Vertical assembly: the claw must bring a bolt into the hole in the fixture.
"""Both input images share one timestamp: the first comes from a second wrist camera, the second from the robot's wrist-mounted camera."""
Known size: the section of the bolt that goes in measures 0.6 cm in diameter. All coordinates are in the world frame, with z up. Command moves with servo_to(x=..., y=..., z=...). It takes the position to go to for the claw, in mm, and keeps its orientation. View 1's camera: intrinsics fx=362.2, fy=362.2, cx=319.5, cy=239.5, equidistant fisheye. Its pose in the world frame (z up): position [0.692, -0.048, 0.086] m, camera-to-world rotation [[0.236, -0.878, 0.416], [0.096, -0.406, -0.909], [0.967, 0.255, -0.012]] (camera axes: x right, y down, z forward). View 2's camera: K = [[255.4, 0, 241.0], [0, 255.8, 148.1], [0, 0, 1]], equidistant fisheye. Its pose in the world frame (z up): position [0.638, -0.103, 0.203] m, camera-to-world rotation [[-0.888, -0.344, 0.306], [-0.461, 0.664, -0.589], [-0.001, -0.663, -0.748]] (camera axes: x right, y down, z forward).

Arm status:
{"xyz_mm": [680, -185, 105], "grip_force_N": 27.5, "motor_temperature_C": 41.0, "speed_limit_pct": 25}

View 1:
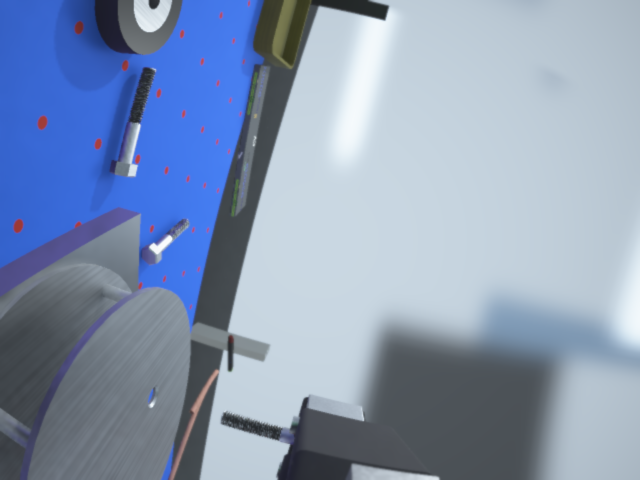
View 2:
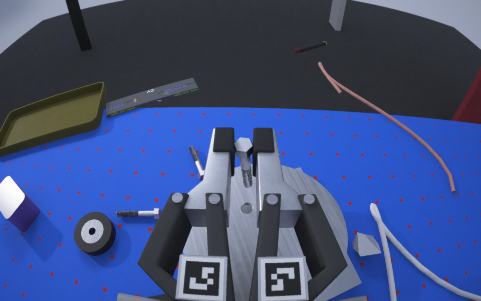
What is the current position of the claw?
[680, -185, 105]
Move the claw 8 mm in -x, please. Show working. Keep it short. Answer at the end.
Now at [680, -185, 105]
Move by [-8, 0, 0]
x: 680 - 8 = 672
y: -185 + 0 = -185
z: 105 + 0 = 105
=> servo_to(x=672, y=-185, z=105)
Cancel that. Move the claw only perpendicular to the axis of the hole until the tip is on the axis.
servo_to(x=679, y=-182, z=105)
